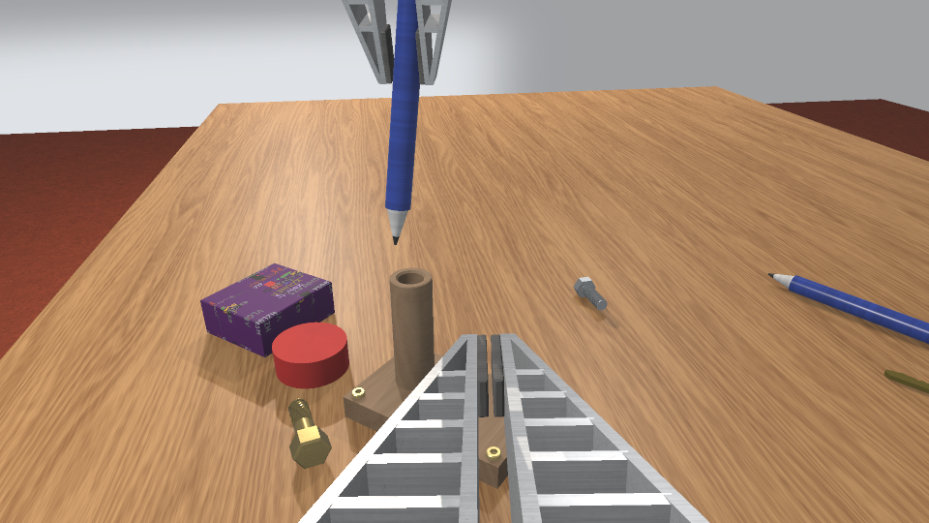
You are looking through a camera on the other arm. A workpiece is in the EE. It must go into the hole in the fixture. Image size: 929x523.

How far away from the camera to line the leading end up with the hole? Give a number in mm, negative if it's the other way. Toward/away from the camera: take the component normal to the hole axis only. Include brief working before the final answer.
Leading end at [395, 244], hole at [410, 277]
Gap along the axis ≈ 15.8 mm
Pushed straight in, it lands at [397, 274]
Its miss has a component of 3.6 px away from the camera
Scale that way ≈ 0.96 px/mm
Offset = 3.6 / 0.96 = 3.8 mm
Final answer: -3.8

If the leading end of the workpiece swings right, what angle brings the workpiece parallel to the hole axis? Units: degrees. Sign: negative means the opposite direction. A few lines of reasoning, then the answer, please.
Leading end at [395, 244]
50 mm back along its center line: [402, 138]
If it were straight, that would be at [389, 141]
The difference has a component of 13.0 px right
At about 2.26 px/mm, that's 13.0 / 2.26 = 5.8 mm
Its rear end leans asin(5.8 / 50) = 7° that way, so its leading end points left
Final answer: 7

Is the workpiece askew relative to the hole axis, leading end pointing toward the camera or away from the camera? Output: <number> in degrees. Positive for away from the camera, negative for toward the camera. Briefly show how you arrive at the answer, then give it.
If it were straight, the workpiece would be seen about 65° from end-on
It's seen about 73° from end-on
Its rear end leans 73 - 65 = 8° away from the camera, so its leading end points toward the camera
Final answer: -8

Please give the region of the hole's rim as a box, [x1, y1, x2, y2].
[397, 271, 423, 283]

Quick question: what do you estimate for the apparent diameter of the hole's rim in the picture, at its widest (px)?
26 px

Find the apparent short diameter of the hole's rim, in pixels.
12 px

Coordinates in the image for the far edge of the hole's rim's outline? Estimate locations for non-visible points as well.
[410, 271]

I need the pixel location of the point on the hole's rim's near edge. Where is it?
[411, 283]

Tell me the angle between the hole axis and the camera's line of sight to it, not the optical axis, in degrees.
62 deg

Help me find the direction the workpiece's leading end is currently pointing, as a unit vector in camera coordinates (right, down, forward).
[-0.10, 0.95, 0.31]

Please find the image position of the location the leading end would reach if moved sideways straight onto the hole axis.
[409, 247]
